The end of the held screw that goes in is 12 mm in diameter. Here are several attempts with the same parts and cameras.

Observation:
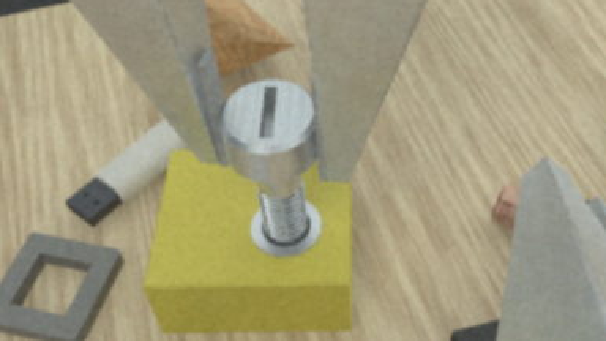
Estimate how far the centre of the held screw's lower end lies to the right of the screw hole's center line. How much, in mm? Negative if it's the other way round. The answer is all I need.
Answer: 0.0

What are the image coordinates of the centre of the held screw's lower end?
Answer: [286, 224]

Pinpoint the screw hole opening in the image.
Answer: [286, 225]

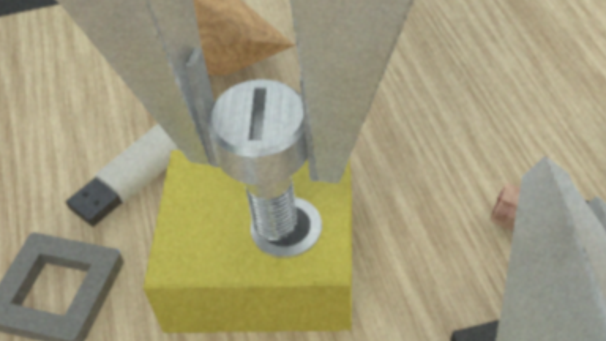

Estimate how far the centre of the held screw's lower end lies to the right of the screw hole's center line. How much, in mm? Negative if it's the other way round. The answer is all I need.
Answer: -2.8

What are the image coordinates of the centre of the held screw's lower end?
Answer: [275, 222]

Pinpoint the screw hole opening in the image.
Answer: [286, 225]

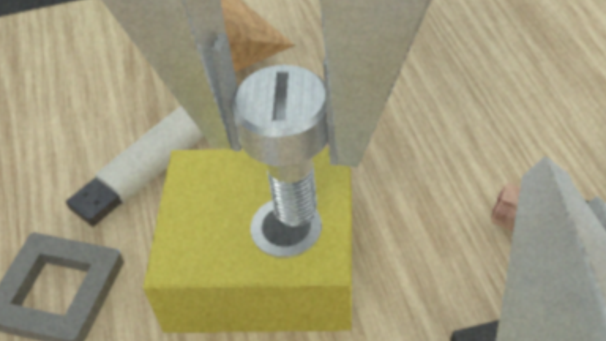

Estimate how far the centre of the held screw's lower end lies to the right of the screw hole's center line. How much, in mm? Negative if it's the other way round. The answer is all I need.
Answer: 3.2

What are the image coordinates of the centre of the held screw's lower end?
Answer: [295, 209]

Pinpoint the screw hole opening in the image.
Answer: [286, 225]

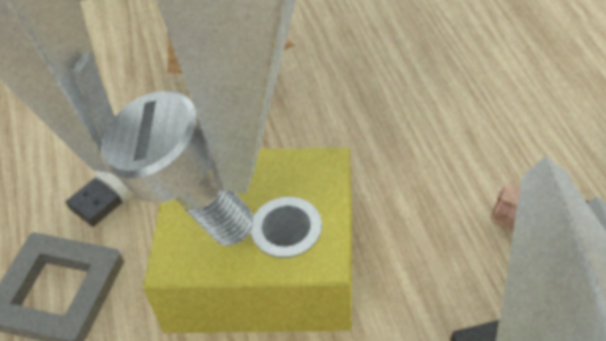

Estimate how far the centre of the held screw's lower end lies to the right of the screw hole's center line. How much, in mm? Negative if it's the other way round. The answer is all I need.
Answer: -13.5

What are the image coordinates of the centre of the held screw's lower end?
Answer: [233, 226]

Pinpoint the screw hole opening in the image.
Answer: [286, 225]

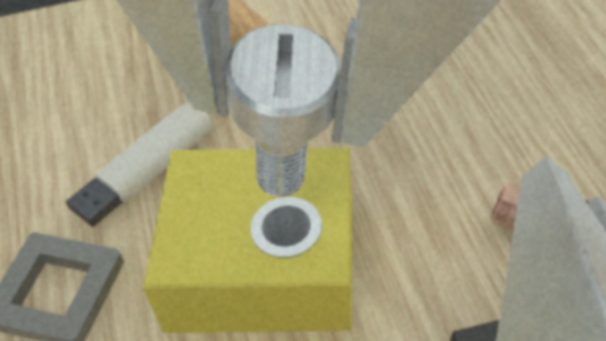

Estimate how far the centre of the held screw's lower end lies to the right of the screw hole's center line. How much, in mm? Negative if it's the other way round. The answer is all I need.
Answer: 0.5

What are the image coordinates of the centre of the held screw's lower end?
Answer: [280, 176]

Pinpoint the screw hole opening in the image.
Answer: [286, 225]

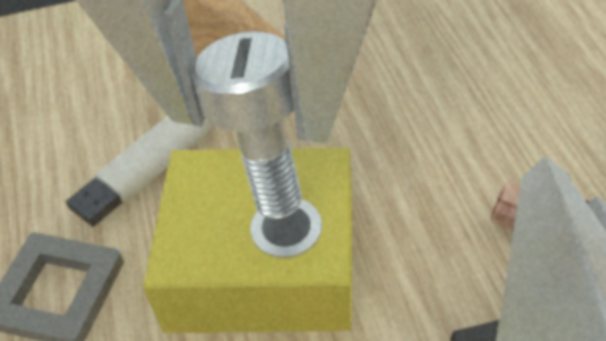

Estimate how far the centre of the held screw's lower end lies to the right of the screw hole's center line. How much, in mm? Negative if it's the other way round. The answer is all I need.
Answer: -0.8

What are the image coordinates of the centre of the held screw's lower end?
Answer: [279, 202]

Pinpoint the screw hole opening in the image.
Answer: [286, 225]

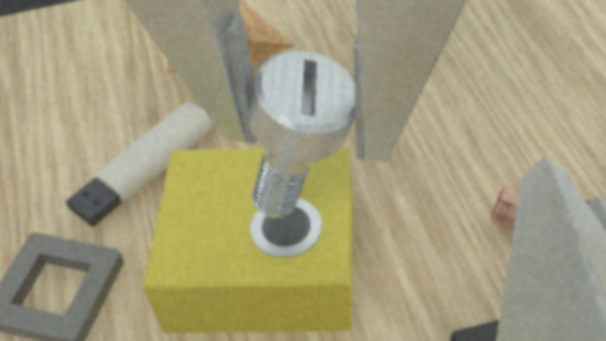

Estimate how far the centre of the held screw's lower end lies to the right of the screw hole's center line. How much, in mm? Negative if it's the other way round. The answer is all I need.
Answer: -1.9

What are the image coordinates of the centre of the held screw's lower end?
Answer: [274, 199]

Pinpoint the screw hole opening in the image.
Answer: [286, 225]

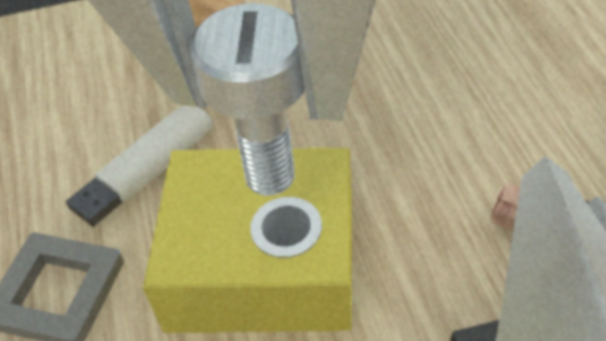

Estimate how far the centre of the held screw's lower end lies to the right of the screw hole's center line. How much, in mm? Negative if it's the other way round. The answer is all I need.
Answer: -1.9

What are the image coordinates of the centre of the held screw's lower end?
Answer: [270, 177]

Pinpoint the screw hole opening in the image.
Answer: [286, 225]
